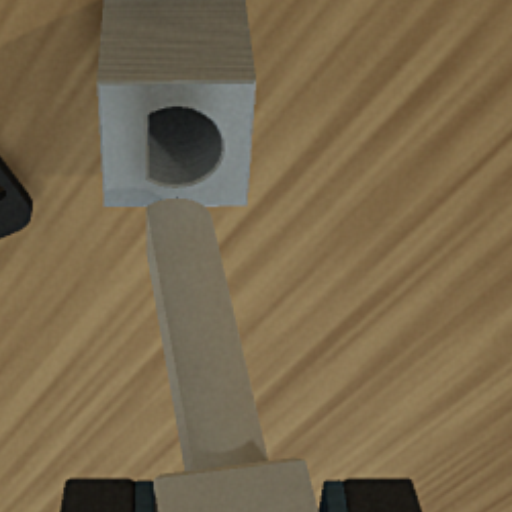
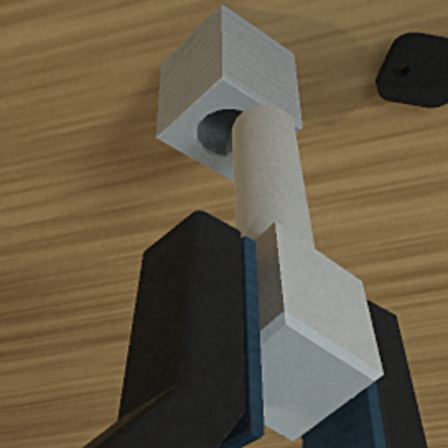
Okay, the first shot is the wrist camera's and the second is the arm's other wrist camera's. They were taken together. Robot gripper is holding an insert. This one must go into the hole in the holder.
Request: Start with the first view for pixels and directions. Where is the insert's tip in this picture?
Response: (169, 225)
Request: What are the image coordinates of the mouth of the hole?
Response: (175, 148)
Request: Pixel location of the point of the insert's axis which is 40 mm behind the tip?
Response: (216, 458)
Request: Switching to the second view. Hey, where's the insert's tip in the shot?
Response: (263, 131)
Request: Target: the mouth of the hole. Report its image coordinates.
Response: (228, 134)
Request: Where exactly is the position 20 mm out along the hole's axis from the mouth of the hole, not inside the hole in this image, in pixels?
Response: (230, 204)
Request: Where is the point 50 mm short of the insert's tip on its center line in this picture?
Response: (281, 303)
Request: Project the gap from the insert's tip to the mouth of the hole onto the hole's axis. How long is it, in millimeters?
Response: 6.2 mm
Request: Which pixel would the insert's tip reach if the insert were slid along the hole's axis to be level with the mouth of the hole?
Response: (262, 110)
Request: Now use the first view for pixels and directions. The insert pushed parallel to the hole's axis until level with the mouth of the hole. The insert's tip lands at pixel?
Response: (169, 200)
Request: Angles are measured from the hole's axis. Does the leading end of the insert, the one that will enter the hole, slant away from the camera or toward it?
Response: toward
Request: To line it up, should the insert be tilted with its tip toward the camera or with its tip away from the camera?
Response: Tilt it 9.9° with its tip away from the camera.
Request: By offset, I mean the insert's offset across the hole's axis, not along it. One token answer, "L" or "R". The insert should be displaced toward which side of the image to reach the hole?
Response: R
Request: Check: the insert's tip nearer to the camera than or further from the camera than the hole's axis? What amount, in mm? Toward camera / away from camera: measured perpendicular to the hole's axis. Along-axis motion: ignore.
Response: Further, 9.7 mm
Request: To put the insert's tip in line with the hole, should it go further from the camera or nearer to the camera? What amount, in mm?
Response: Nearer, 9.7 mm
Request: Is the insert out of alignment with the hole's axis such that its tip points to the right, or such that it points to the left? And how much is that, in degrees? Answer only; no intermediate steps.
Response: Left, 7.8°
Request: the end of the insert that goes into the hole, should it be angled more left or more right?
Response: right
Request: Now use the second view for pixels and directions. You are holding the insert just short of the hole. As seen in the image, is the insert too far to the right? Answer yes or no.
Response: Yes
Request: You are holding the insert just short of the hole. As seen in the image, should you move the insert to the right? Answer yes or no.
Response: No
